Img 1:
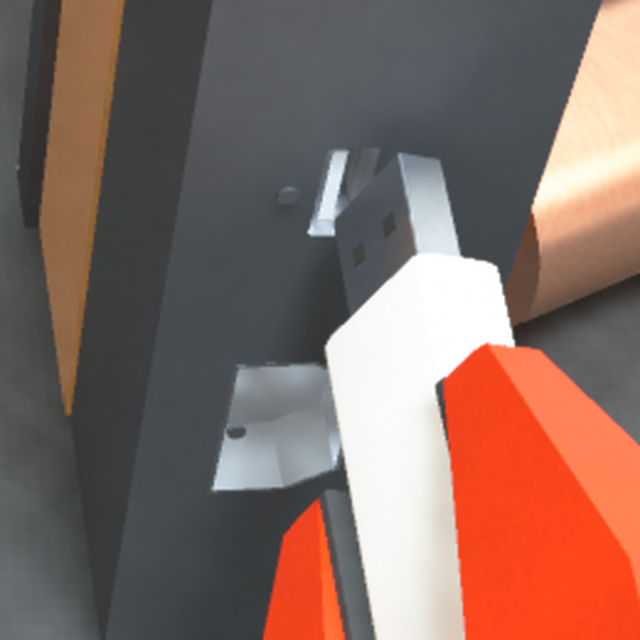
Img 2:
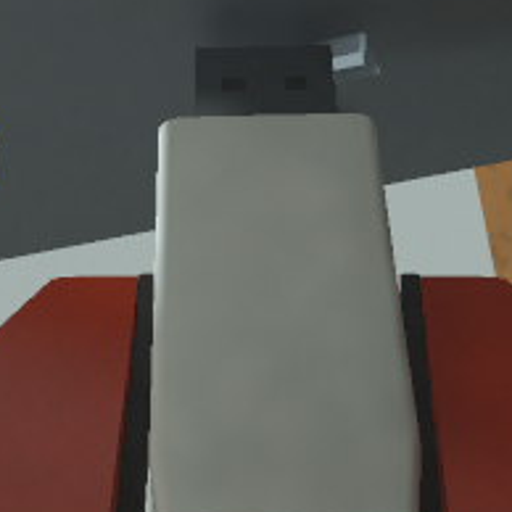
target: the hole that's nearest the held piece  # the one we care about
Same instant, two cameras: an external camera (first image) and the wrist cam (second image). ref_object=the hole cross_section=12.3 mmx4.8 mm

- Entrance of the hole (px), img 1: (343, 192)
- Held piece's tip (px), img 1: (385, 189)
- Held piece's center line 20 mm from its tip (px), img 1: (423, 384)
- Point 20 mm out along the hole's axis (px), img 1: (386, 367)
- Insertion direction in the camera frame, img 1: [-0.07, -0.76, 0.64]
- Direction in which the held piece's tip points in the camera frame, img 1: [-0.06, -0.84, 0.54]
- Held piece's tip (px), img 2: (262, 65)
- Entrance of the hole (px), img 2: (306, 67)
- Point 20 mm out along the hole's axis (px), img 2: (288, 222)
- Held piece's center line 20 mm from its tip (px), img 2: (270, 216)
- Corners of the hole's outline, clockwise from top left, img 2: (233, 60), (364, 32), (380, 73), (251, 101)
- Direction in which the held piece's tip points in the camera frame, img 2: [-0.04, -0.53, 0.84]
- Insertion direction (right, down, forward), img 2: [0.09, -0.57, 0.82]
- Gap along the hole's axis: 2.4 mm
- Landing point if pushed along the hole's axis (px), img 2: (265, 49)
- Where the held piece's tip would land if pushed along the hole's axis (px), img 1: (380, 170)

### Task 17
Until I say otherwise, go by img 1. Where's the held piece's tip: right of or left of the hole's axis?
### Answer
Right

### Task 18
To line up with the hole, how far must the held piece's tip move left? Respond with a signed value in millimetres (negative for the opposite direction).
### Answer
+3.7

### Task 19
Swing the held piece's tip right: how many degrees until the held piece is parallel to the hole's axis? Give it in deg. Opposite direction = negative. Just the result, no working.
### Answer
-3

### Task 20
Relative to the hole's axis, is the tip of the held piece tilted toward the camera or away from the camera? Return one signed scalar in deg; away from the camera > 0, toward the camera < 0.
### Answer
-7

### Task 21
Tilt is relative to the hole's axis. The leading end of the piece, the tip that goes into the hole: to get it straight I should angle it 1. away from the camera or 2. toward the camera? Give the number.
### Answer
1

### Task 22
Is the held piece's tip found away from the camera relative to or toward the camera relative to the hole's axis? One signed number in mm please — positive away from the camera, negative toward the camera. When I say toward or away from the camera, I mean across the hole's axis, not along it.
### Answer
-1.9

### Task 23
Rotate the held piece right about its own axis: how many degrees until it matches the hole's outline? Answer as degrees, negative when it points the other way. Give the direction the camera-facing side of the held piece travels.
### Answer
-19

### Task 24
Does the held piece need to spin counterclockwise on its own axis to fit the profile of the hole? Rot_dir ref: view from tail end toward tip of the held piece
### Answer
Yes

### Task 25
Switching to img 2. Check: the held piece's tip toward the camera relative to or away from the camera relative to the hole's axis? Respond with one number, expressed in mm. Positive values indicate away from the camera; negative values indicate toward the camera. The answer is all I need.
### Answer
-1.4

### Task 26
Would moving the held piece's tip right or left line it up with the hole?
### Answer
Right

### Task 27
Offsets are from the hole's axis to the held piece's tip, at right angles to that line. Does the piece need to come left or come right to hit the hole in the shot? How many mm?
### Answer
Right, 3.9 mm
